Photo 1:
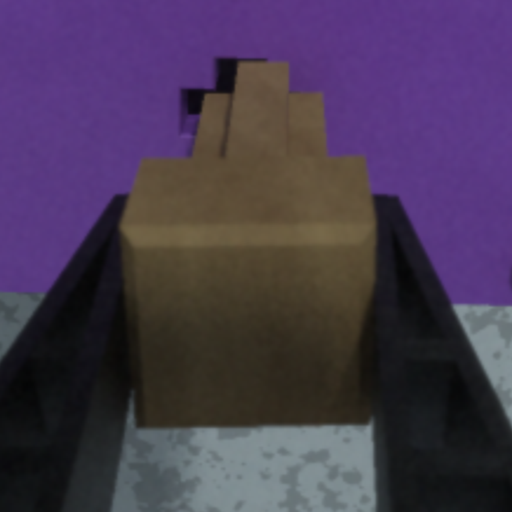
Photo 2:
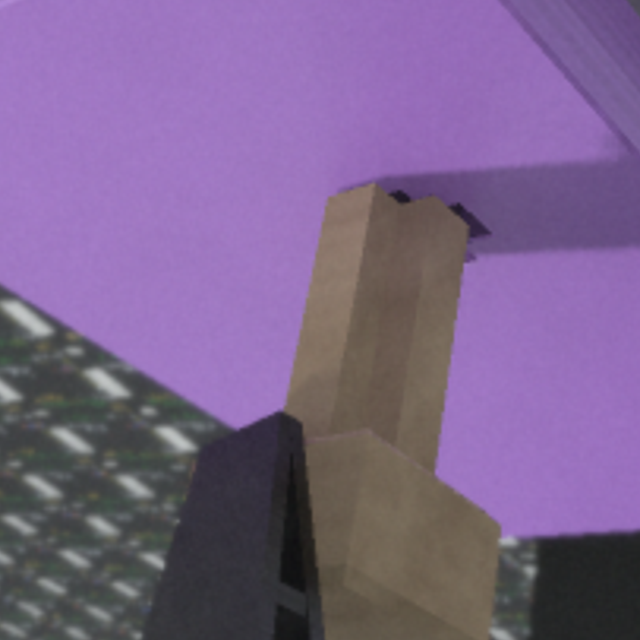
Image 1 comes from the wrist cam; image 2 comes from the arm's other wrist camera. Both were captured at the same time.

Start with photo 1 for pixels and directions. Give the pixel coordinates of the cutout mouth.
(239, 114)

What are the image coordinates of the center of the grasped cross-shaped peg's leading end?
(264, 113)

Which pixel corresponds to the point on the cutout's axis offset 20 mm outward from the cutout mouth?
(221, 212)

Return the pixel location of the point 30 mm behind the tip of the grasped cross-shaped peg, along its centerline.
(253, 289)

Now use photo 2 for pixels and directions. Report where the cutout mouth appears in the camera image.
(415, 233)

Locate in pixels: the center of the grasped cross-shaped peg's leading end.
(394, 223)

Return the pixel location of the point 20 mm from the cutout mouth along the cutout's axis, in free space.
(380, 445)

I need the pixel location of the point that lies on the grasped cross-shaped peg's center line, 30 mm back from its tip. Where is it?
(337, 554)

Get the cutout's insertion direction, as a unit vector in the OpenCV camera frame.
[0.17, -0.85, 0.50]

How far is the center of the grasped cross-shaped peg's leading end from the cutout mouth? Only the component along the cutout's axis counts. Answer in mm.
0 mm

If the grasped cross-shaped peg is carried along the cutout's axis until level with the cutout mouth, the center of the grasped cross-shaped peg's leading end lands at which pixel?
(395, 219)

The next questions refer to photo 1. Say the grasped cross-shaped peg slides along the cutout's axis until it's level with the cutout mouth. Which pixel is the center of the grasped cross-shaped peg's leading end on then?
(264, 112)

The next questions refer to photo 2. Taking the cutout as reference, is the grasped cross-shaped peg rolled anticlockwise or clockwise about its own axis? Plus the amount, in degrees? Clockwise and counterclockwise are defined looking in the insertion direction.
anticlockwise, 2 degrees

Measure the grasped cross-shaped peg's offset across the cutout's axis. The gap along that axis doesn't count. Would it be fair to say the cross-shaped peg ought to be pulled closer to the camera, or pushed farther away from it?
pushed

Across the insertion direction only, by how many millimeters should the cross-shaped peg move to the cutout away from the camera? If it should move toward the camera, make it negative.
+2 mm

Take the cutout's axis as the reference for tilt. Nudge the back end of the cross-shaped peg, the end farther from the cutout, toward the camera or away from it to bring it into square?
Away from it

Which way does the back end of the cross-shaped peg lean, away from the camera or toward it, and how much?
Toward the camera, 2 degrees.
